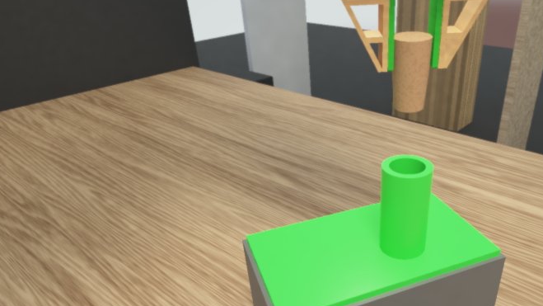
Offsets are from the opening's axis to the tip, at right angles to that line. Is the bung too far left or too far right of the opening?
left
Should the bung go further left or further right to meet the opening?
right
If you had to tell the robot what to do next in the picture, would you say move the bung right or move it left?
I'd say move it right.
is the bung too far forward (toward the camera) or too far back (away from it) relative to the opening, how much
too far back, 12.1 mm
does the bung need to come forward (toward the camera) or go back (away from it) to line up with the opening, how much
forward, 12.1 mm
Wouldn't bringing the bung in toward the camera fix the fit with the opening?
Yes
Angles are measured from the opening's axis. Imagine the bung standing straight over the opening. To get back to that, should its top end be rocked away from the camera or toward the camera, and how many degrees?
Away from the camera, 3 degrees.
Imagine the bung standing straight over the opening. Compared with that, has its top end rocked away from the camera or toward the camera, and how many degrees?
Toward the camera, 3 degrees.
